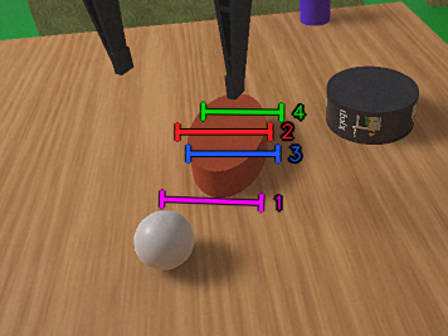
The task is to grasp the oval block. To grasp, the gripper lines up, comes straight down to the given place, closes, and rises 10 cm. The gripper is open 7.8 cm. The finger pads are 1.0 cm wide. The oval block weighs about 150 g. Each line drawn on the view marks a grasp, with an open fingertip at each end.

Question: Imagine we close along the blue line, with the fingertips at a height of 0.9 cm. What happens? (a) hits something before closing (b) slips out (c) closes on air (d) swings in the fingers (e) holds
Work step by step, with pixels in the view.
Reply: Open fingertips: [188, 153] and [277, 153]
Way in: clear.
The fingers overlap it by 1.9 cm from their tips.
Width at the pads: 6.3 cm
Once gripped, the pads press on it about 5° from head-on.
Weight: about 150 g
Center of mass: [229, 140], 1.2 cm horizontally from the middle of where it's gripped
The pads can hold that.
Answer: e
